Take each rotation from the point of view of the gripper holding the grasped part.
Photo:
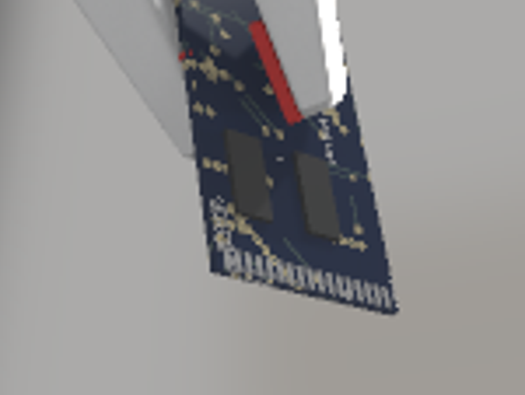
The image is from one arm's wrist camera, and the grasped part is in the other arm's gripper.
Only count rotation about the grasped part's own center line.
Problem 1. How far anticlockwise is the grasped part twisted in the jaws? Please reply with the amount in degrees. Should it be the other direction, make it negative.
-27.5
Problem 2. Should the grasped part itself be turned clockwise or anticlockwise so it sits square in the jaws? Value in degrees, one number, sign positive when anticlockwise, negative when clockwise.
27.5
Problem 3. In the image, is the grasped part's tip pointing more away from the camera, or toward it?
toward
